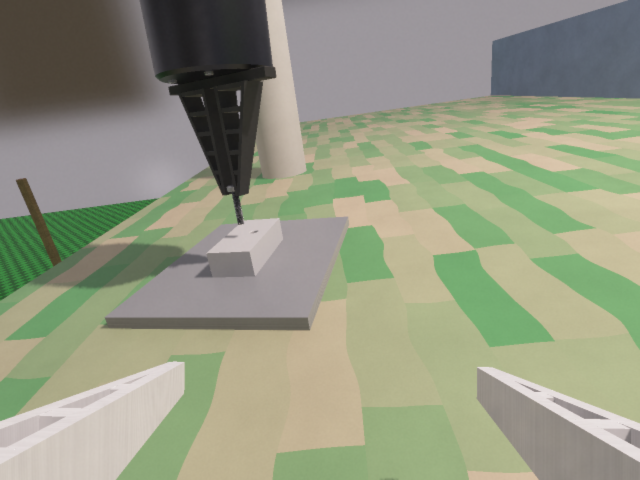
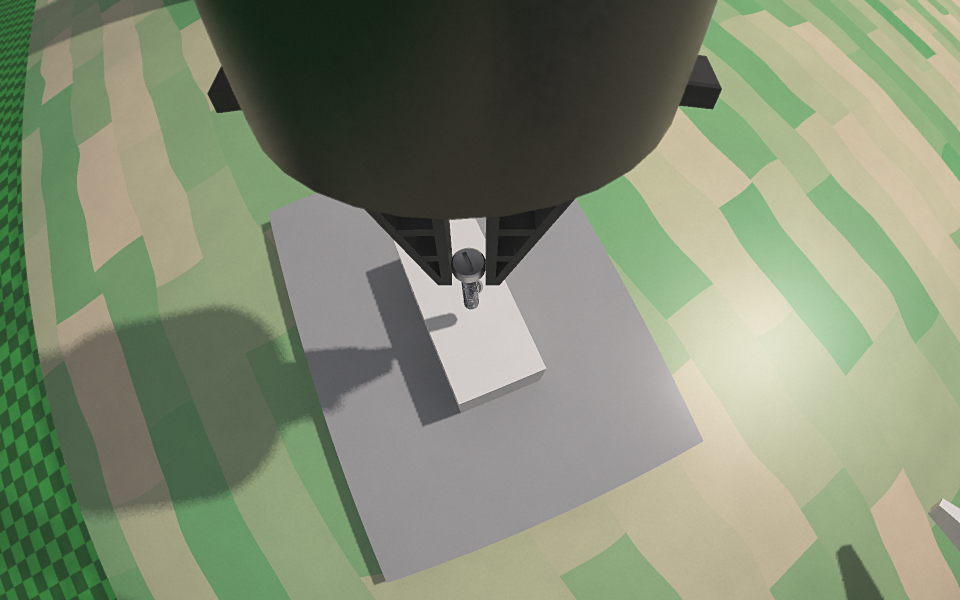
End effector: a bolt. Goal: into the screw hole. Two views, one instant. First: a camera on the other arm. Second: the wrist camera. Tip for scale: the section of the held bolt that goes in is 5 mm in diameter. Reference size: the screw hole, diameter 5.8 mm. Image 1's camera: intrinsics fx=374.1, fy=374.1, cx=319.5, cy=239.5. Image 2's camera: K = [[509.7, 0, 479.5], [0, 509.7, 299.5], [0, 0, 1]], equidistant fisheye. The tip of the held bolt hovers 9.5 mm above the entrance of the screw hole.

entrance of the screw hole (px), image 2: (472, 286)
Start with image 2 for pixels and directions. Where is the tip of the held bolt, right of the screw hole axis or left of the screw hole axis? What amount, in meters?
left, 0.001 m
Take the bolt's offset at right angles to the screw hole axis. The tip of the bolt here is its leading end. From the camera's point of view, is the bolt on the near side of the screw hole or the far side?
The near side.
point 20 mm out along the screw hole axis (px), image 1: (248, 205)
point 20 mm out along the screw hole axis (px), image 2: (472, 261)
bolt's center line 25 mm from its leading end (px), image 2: (468, 266)
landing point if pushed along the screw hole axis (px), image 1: (244, 236)
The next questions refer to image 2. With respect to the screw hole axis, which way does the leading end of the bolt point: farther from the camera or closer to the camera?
closer
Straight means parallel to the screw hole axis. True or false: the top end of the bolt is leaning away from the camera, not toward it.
True
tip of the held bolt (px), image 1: (241, 224)
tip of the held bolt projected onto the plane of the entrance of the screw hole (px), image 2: (471, 313)
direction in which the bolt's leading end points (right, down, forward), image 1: [0.12, 0.94, 0.32]
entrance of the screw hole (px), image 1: (253, 231)
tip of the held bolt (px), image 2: (471, 302)
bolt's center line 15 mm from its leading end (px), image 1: (237, 203)
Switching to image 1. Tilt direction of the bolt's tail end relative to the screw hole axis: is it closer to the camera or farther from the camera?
farther
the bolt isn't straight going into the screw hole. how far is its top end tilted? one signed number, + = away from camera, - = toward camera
+2°
